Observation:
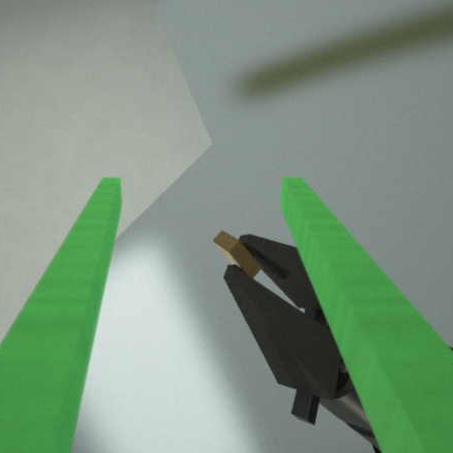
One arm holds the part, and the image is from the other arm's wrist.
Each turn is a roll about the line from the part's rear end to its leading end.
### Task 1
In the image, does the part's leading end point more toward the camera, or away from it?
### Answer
Toward
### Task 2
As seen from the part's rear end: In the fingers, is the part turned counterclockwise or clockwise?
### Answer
Counterclockwise
